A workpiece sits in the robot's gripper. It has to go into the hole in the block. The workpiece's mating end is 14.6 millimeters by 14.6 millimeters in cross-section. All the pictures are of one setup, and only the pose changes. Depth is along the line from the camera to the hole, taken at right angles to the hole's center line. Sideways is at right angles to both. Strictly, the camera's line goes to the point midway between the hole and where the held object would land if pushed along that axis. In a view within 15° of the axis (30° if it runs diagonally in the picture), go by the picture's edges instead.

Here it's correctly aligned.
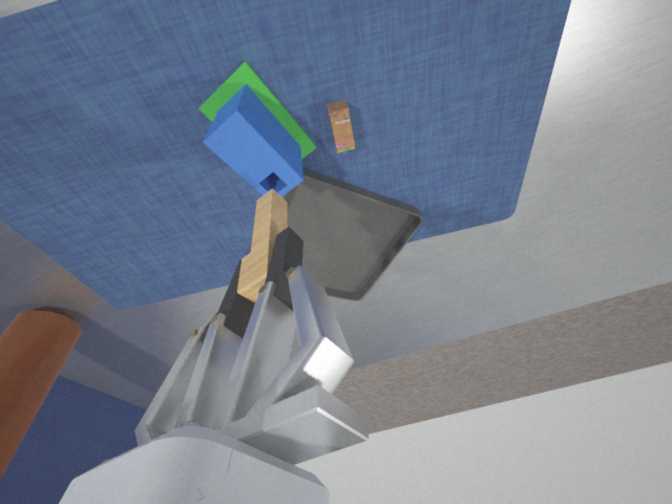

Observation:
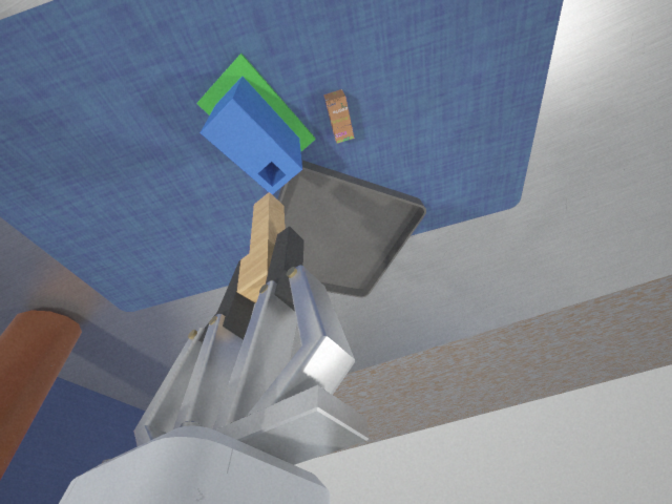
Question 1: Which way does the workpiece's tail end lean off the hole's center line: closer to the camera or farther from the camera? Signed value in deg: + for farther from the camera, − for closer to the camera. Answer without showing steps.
-2

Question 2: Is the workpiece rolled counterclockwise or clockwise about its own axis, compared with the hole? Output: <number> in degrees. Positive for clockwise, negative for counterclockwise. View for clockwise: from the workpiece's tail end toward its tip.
2

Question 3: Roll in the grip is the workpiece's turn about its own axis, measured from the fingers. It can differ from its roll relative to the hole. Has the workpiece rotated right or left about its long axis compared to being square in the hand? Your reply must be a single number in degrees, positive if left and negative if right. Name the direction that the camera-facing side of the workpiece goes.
0

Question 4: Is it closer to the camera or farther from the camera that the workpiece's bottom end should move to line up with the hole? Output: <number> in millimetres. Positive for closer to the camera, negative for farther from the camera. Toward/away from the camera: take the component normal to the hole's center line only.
10

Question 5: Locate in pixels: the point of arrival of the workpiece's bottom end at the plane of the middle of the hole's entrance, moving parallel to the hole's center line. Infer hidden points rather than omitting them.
(270, 186)

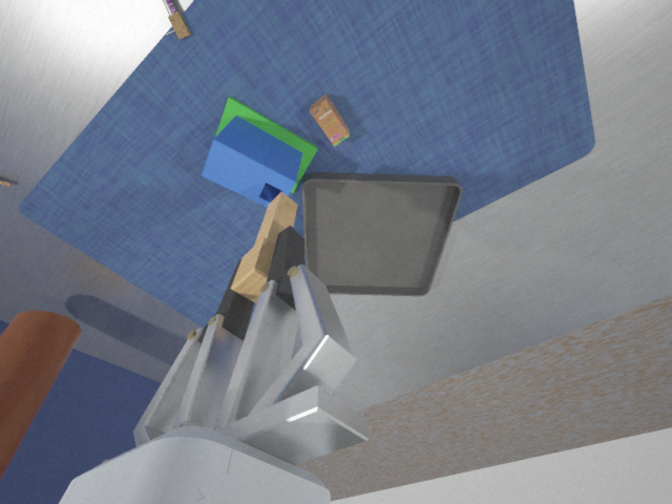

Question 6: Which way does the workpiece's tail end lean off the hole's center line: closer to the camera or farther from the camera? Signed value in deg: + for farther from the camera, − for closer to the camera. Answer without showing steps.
0

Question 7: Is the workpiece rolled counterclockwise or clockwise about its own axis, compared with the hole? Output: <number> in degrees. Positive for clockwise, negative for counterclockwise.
14

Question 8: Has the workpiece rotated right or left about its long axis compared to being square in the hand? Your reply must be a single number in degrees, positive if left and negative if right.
8

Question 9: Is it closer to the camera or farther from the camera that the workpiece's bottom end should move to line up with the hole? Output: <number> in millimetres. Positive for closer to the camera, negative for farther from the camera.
-12

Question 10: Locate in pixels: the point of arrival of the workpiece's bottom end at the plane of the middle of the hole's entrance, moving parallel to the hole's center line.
(288, 186)

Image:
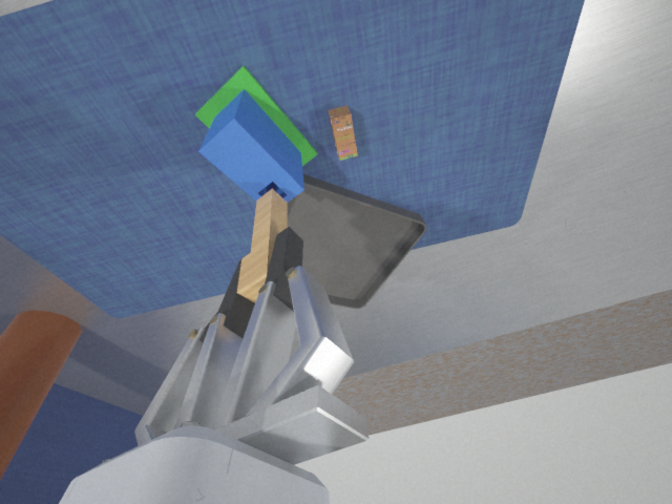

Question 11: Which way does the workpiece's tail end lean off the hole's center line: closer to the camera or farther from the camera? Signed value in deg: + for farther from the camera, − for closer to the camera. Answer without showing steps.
0

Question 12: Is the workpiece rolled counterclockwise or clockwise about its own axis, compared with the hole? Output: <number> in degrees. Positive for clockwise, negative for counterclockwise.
0

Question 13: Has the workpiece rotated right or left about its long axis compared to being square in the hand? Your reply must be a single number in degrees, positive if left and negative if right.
0

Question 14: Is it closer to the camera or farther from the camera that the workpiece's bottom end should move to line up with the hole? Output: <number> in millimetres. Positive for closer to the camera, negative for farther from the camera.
0

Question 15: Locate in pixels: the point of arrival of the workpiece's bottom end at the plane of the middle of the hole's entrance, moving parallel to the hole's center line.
(272, 194)
